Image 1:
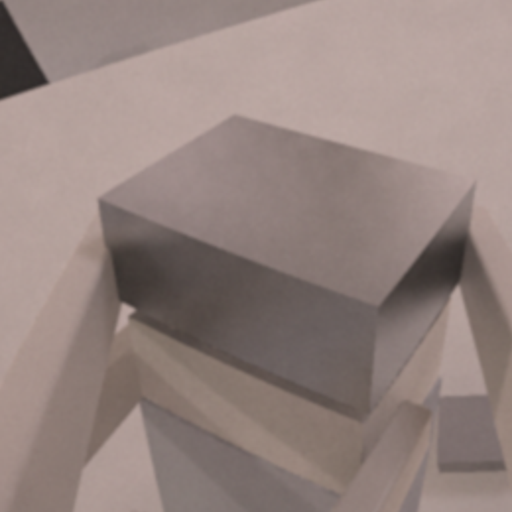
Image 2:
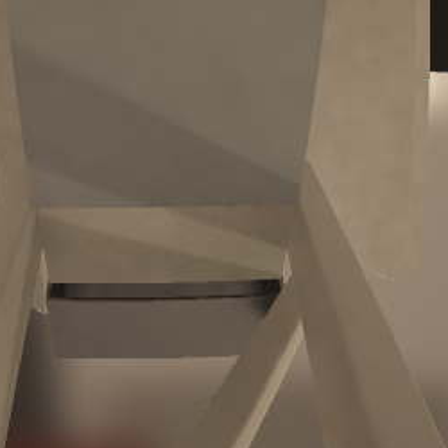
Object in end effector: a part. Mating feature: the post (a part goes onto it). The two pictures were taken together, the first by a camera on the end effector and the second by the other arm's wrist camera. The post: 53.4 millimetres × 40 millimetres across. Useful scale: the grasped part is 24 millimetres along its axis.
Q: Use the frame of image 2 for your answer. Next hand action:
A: It's lined up and straight, so guide it straight on.

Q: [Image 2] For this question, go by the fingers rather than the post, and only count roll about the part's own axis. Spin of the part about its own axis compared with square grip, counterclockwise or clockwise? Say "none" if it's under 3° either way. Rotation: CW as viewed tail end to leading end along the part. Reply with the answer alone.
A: clockwise
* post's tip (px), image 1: (291,310)
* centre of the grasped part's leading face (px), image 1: (291,292)
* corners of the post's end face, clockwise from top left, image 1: (127,316), (240,226), (451,297), (364,424)
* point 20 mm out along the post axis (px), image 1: (291,229)
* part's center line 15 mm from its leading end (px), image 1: (290,230)
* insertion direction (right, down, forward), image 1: [-0.02, 0.92, 0.39]
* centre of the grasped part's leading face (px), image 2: (163,236)
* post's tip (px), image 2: (163,223)
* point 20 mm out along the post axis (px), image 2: (163,276)
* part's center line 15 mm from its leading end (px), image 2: (163,275)
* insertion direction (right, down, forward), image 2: [0.00, -0.87, -0.50]
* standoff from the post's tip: 4.6 mm
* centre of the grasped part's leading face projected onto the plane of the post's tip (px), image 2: (164,223)
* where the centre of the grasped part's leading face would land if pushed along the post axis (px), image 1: (291,310)
